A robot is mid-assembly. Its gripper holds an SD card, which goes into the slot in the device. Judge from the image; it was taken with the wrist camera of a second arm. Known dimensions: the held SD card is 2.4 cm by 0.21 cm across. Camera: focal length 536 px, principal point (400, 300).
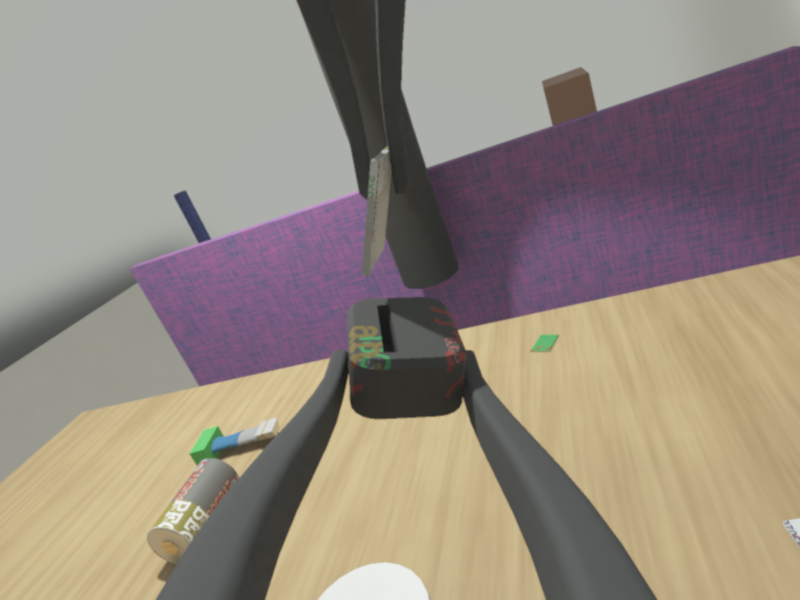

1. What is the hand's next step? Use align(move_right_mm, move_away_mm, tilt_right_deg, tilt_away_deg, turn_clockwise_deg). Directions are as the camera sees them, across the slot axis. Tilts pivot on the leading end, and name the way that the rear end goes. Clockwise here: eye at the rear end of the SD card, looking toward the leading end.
align(3.7, -29.5, -5, 0, -14)
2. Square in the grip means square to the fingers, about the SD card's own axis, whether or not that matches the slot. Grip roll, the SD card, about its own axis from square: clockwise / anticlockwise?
Clockwise
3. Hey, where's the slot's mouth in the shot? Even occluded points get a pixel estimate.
(386, 326)
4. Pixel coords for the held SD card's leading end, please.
(373, 260)
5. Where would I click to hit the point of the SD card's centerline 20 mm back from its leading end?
(379, 195)
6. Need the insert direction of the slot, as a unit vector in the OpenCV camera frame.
[-0.02, 0.90, 0.43]
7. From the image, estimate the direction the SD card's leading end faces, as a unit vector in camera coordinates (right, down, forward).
[-0.10, 0.90, 0.43]
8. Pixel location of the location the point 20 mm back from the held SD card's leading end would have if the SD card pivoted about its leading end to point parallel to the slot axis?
(373, 195)
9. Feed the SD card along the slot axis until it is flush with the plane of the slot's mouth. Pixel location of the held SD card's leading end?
(373, 280)
